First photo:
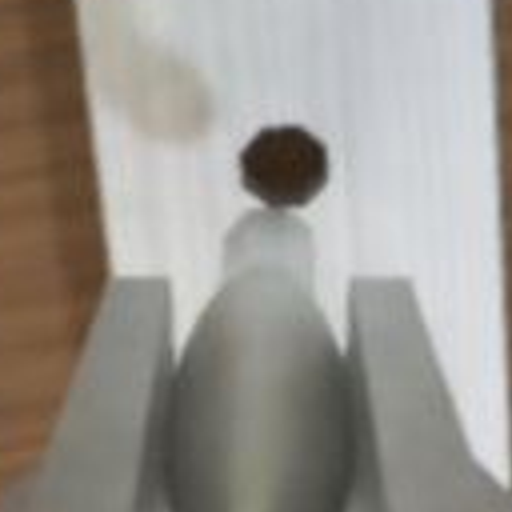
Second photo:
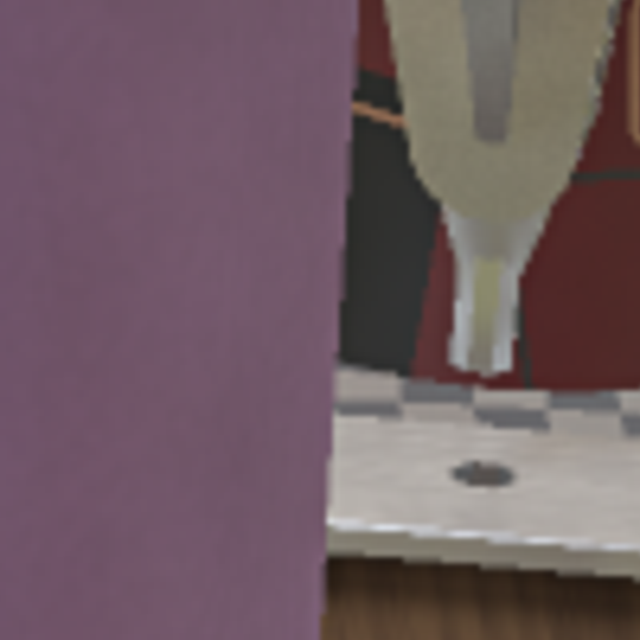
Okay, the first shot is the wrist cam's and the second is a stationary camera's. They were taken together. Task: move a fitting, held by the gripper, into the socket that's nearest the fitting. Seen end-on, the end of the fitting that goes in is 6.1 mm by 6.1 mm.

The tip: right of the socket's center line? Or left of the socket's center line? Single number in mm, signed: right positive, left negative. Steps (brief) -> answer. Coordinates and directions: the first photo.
Tip at [270, 247], socket at [284, 167]
Gap along the axis ≈ 11.7 mm
Pushed straight in, it lands at [269, 182]
Its miss has a component of 14.7 px left
Scale that way ≈ 13.54 px/mm
Offset = 14.7 / 13.54 = 1.1 mm
=> -1.1
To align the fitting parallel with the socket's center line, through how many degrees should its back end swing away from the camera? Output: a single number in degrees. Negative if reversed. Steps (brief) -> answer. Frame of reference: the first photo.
If it were straight, the fitting would be seen about 24° from end-on
It's seen about 23° from end-on
Its back end leans 24 - 23 = 1° toward the camera, so its tip points away from the camera
=> 1
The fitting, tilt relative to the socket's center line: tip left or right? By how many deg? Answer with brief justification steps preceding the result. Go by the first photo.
Tip at [270, 247]
30 mm back along its center line: [258, 465]
If it were straight, that would be at [271, 476]
The difference has a component of 12.2 px left
At about 18.63 px/mm, that's 12.2 / 18.63 = 0.7 mm
Its back end leans asin(0.7 / 30) = 1° that way, so its tip points right
=> 1° right
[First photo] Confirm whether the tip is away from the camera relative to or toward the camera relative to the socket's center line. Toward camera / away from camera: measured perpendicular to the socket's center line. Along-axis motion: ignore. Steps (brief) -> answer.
The first photo: tip at [270, 247], socket at [284, 167]
The second photo: tip at [480, 363], socket at [483, 475]
Let g be the gap along the axis, d the offset away from the first photo's camera, and s the offset to the right in the first photo
s ≈ -1.1 mm
In the first photo it looks 5.5 mm out along the axis: 0.37 g + 0.93 d + 0.01 s = 5.5
In the second photo it looks 11.3 mm out along the axis: 0.93 g + 0.04 d - 0.37 s = 11.3
Solving: g = 11.7 mm, d = 1.3 mm
=> away
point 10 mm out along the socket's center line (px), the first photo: [285, 220]
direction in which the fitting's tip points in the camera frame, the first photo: [0.03, -0.36, 0.93]
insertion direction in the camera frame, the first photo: [0.00, -0.39, 0.92]
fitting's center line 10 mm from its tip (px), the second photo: [489, 269]
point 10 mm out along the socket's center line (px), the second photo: [490, 383]
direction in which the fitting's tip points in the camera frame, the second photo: [-0.09, 0.88, 0.46]
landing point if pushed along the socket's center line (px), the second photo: [473, 469]
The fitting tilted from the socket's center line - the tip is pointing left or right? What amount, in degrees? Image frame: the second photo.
1° left
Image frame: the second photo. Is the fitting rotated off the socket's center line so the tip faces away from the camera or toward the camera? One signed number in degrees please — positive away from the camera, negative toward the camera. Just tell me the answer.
-1
